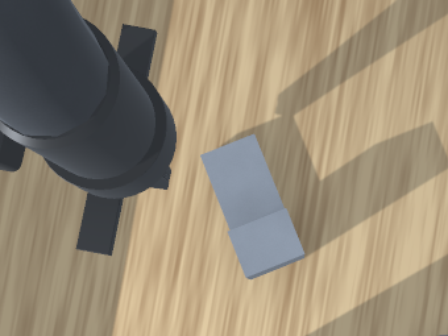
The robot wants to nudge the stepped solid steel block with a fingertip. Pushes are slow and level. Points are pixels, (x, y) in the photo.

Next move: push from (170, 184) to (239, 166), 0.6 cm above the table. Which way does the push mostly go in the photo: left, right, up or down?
right

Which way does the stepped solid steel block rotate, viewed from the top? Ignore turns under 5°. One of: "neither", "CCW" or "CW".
CW
